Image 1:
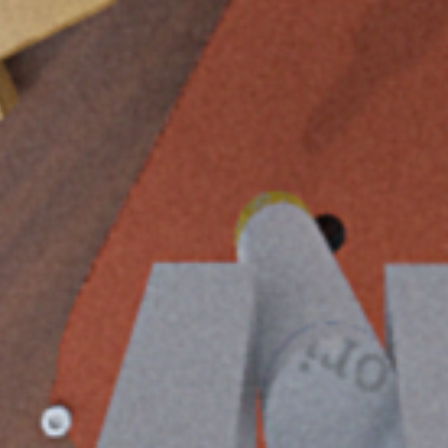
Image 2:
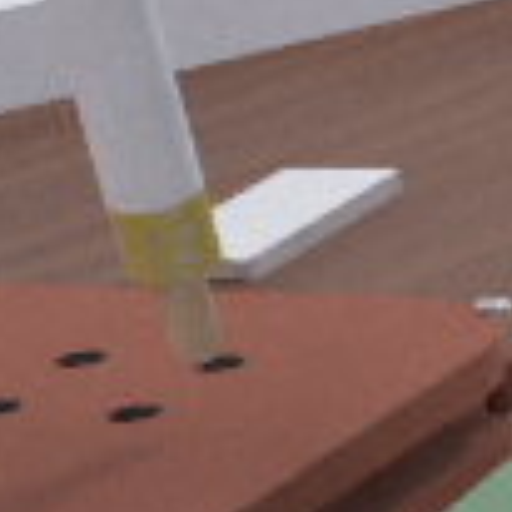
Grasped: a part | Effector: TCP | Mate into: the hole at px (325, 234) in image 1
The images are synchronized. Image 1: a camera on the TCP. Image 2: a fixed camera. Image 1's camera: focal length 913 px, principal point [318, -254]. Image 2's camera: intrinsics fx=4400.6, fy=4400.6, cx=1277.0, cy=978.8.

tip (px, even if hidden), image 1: [268, 215]
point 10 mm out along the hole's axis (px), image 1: [330, 264]
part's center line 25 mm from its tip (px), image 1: [283, 261]
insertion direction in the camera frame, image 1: [-0.05, 0.10, 0.99]
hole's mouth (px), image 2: [135, 413]
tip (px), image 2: [201, 358]
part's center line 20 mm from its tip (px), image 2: [153, 189]
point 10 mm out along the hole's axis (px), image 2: [118, 325]
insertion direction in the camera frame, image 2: [0.07, 0.90, 0.42]
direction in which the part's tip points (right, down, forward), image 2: [0.11, 0.81, 0.58]
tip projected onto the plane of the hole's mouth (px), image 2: [212, 419]
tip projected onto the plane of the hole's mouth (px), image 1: [268, 196]

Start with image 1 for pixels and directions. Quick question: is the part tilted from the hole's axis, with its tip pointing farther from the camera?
yes

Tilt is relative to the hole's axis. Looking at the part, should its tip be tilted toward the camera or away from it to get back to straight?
toward

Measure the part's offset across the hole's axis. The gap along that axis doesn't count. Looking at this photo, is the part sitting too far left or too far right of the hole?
It's sitting too far left.

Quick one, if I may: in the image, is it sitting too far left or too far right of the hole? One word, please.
left

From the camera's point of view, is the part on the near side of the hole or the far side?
The near side.

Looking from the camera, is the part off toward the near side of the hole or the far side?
Near side

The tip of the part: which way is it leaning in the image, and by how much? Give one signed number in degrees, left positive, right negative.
5°

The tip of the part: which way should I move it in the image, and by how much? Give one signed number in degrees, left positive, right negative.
-5°

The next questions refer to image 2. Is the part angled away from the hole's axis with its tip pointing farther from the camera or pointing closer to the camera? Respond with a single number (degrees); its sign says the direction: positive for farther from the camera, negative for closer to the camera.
10

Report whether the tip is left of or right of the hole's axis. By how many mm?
7.9 mm right
